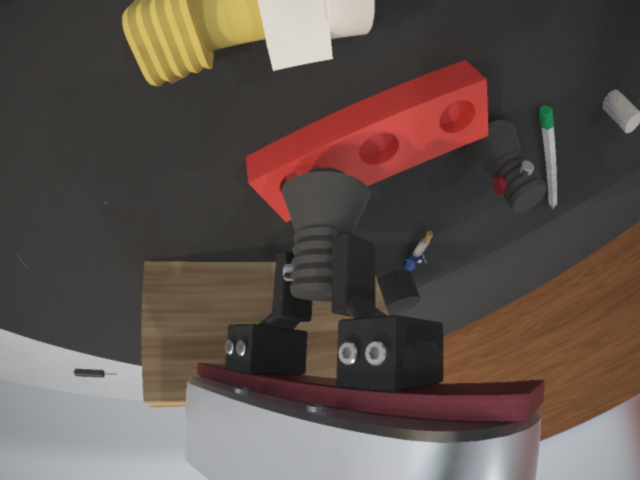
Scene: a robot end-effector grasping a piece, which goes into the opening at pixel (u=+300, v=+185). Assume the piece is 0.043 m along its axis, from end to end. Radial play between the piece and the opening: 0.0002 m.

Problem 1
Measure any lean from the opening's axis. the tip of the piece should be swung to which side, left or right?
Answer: left

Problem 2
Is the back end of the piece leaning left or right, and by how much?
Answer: Left, 16°

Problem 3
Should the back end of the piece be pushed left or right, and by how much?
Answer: Right, 16°

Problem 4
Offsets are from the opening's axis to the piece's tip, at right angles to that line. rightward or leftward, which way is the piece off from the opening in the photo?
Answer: rightward

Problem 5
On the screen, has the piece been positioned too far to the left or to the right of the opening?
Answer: It has been positioned too far to the right.

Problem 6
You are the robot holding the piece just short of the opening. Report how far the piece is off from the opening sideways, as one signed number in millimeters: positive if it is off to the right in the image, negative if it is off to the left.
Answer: +10 mm

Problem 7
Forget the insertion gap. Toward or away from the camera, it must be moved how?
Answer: Away from the camera

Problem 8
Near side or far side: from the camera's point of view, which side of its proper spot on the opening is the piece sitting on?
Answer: Near side

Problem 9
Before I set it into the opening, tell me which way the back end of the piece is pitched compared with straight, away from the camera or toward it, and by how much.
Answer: Away from the camera by 11°
